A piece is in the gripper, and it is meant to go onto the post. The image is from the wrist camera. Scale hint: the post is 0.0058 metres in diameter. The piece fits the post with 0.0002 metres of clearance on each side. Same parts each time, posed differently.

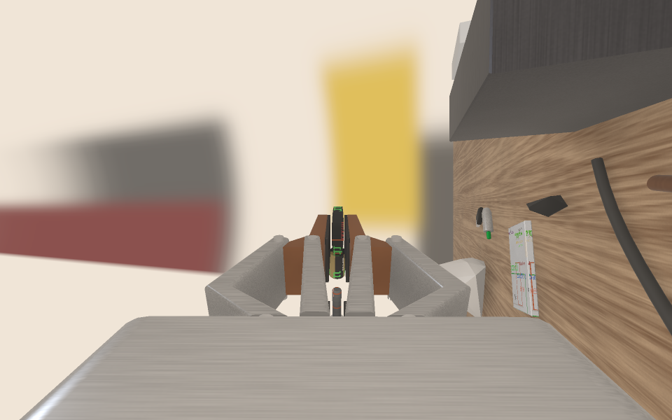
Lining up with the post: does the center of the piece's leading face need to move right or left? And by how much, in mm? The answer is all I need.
0 mm

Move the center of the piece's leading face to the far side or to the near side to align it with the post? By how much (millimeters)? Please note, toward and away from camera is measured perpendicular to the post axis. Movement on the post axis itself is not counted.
near side, 5 mm
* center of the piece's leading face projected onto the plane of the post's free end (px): (337, 283)
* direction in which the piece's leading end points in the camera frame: [-0.01, 0.90, 0.43]

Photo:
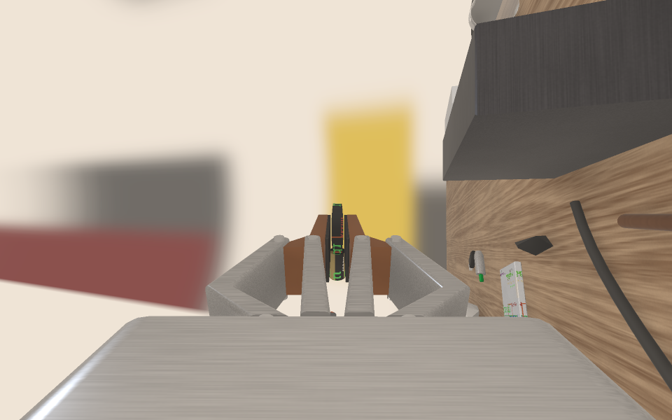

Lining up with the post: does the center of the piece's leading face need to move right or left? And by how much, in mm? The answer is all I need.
left, 2 mm

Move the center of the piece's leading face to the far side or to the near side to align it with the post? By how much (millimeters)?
near side, 3 mm
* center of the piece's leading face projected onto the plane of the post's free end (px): (334, 311)
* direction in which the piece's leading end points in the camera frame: [0.00, 0.96, 0.28]
